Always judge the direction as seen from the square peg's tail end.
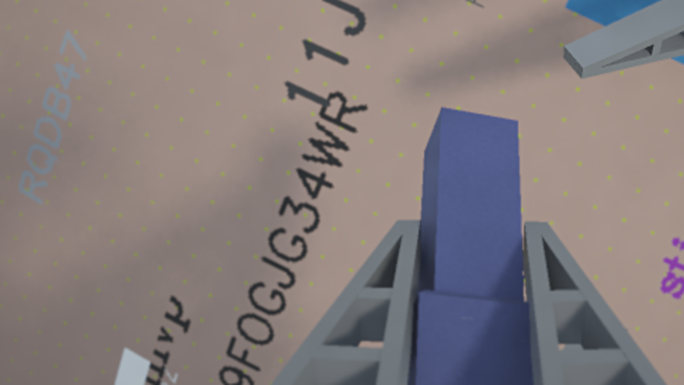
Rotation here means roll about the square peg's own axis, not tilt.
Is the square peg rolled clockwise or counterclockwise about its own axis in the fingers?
clockwise
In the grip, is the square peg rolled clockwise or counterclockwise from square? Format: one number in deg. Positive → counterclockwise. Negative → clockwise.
-15.1
